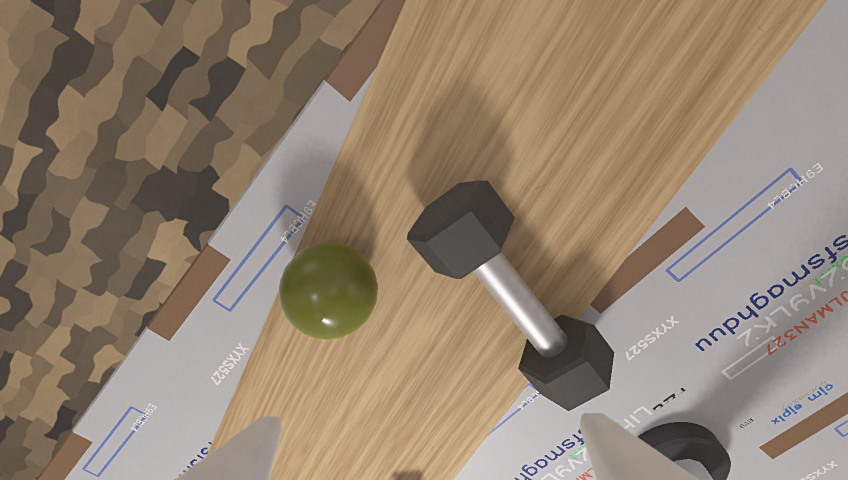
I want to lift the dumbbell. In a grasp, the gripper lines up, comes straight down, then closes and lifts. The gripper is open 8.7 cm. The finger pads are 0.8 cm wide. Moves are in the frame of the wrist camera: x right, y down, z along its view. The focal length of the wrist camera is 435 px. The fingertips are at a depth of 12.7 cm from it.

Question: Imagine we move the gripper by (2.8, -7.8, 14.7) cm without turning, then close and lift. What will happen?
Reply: It slips out of the fingers as they lift.

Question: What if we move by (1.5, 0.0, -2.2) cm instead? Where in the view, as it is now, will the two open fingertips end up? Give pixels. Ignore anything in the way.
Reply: (311, 465) and (675, 461)

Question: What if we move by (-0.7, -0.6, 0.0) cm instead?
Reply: (256, 404) and (555, 401)
